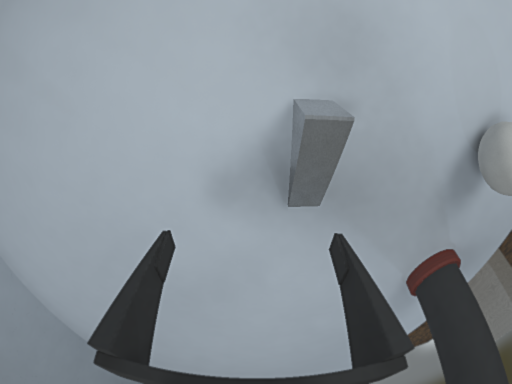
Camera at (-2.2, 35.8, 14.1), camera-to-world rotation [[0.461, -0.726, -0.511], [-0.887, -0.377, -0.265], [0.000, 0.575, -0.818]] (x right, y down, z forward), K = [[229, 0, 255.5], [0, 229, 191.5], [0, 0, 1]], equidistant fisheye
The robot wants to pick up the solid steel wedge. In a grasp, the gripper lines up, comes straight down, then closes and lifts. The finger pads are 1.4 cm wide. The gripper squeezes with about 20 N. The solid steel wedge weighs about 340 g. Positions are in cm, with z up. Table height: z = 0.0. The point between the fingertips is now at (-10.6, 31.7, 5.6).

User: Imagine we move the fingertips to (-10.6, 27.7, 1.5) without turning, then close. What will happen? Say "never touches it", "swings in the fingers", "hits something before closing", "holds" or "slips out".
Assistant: never touches it

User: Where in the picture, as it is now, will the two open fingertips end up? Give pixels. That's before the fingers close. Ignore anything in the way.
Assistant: (239, 217) and (355, 217)

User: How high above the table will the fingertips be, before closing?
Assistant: 1.5 cm
